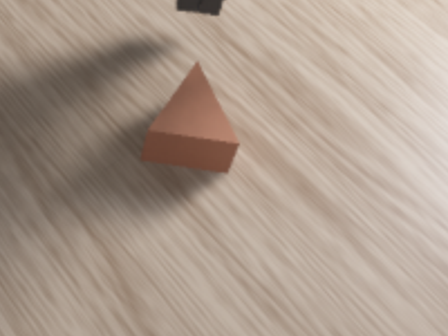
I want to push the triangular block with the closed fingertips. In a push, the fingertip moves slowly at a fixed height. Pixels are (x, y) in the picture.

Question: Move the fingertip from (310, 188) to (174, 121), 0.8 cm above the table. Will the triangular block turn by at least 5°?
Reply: Yes
